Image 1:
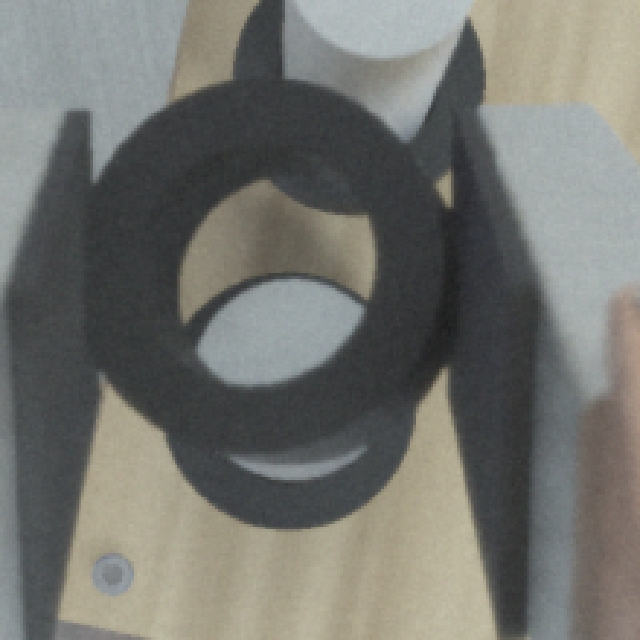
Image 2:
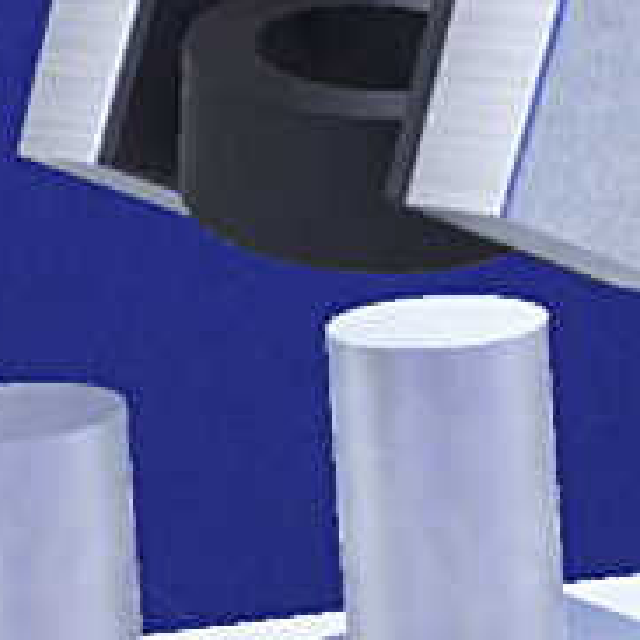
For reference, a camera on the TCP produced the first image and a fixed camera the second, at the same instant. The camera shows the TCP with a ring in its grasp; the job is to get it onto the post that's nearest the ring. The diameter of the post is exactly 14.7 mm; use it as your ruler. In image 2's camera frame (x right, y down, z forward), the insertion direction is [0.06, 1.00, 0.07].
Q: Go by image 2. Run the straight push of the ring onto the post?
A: Not yet. Tilt the ring's upper end 6° left and 12° away from the camera, pivoting on its leading end. Move the ring 4.0 mm right and 4.4 mm away from the camera. Then slide it straight on.
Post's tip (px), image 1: (292, 379)
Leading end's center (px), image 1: (289, 287)
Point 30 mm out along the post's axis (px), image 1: (297, 357)
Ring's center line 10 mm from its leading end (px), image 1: (256, 264)
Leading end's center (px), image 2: (367, 198)
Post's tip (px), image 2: (436, 321)
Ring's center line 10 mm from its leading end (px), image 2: (375, 53)
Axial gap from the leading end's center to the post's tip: 9.4 mm
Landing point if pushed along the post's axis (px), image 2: (376, 340)
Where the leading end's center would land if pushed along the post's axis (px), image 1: (288, 298)
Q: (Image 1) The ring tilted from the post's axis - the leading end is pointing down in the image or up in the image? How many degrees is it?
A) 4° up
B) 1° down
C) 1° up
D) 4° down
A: D
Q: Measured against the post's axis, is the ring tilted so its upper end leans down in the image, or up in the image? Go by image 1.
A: Up
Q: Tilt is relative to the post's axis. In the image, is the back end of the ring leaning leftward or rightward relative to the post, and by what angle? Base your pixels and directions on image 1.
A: Leftward, 13°
